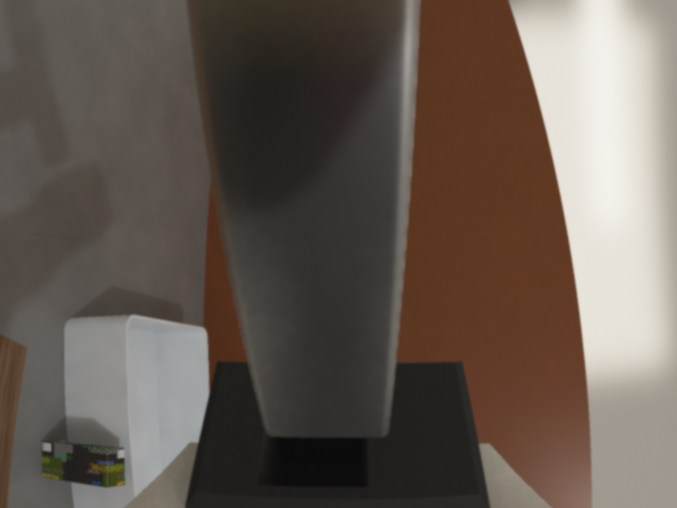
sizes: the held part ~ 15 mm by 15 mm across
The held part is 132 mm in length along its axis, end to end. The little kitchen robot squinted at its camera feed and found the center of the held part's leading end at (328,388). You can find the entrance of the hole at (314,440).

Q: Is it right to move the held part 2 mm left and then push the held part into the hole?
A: Yes. It's already straight, so go ahead.
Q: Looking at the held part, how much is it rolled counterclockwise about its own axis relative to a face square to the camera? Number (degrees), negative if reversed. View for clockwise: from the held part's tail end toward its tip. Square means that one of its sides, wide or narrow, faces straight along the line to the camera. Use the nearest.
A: -5
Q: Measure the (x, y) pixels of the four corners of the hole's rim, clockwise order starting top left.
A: (268,398), (365,399), (368,487), (257,485)
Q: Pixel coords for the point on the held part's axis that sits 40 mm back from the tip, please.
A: (311,61)
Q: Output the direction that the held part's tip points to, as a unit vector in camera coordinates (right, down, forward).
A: [0.01, 0.77, 0.63]
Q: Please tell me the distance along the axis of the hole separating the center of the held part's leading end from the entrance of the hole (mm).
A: 13 mm
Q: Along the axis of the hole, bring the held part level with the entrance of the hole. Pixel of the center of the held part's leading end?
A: (330,439)
